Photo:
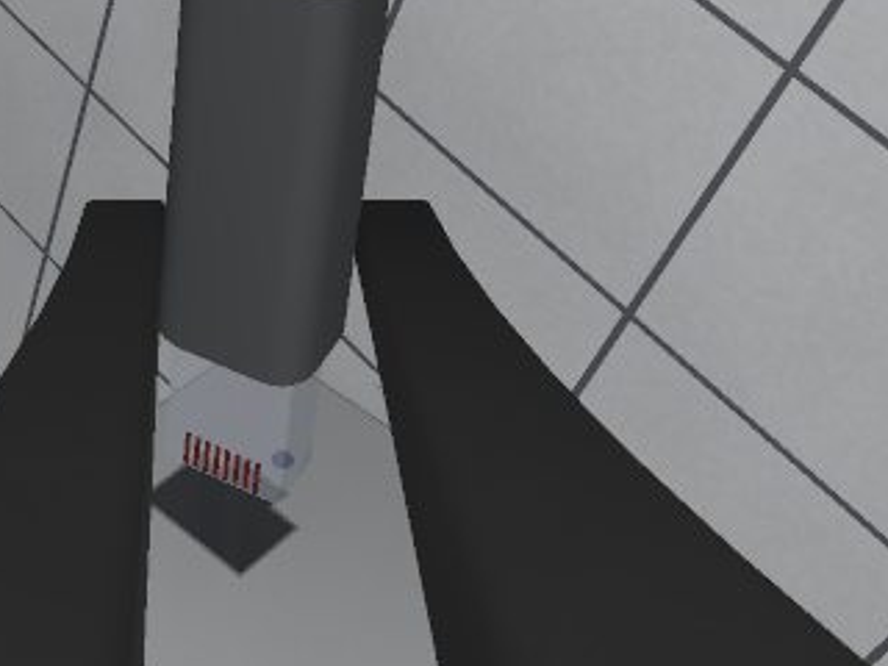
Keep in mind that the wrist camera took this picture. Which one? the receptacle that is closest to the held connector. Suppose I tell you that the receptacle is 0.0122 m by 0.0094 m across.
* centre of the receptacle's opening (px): (219, 512)
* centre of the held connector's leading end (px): (236, 459)
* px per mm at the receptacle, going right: 11.0
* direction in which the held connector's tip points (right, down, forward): [-0.07, 0.88, 0.46]
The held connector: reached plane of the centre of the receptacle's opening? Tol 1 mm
no
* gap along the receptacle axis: 5 mm
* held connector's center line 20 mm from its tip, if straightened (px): (239, 292)
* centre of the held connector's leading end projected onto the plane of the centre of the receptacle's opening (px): (236, 495)
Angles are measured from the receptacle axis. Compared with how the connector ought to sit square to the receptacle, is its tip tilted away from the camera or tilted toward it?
Toward it
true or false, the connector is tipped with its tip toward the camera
true
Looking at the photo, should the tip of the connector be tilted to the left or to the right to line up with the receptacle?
To the right.
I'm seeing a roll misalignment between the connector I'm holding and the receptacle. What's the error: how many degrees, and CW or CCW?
16.3° CCW
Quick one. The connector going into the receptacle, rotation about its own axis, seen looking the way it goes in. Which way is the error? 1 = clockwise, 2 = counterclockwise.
2
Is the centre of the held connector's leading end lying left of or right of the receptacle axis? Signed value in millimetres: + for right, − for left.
+2
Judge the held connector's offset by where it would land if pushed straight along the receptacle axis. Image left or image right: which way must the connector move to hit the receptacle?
Image left
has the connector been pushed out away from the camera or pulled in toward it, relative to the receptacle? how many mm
pushed out away from the camera, 2 mm
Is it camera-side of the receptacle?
No.
